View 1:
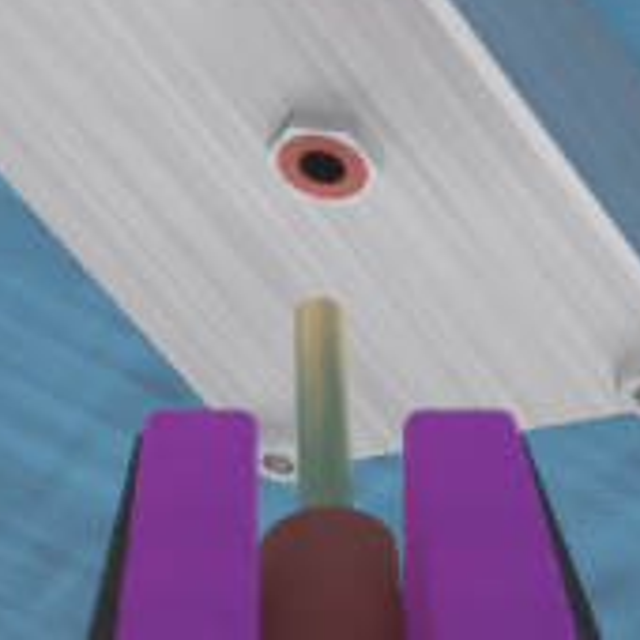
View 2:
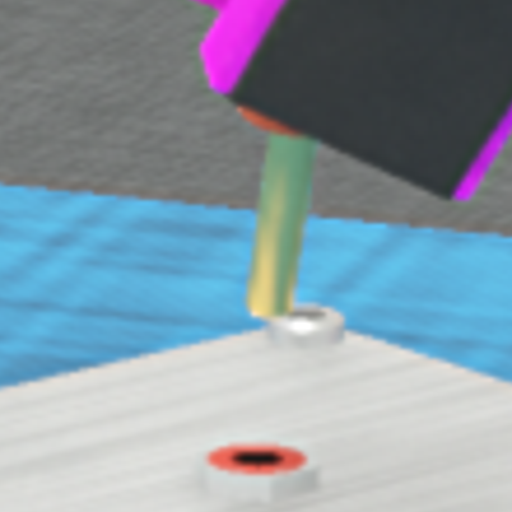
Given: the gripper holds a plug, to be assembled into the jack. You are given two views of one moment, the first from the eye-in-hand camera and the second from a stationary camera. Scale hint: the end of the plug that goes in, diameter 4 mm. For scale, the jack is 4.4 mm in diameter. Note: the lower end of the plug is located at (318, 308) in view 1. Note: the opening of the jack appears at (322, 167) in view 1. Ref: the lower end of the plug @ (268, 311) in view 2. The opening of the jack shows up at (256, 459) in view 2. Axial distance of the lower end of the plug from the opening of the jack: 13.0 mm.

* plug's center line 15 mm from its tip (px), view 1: (326, 505)
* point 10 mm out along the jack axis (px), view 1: (300, 271)
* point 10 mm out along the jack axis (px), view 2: (260, 340)
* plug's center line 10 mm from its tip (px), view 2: (284, 201)
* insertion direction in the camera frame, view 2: [-0.04, 0.98, 0.18]
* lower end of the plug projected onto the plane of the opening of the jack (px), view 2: (263, 466)
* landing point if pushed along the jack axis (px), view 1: (344, 169)

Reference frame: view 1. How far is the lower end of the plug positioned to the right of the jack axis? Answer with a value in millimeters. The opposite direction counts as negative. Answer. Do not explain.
1.9

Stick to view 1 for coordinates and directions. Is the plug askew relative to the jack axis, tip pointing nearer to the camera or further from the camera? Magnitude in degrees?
5.6 degrees further

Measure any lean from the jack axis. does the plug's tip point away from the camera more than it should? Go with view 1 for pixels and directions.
yes
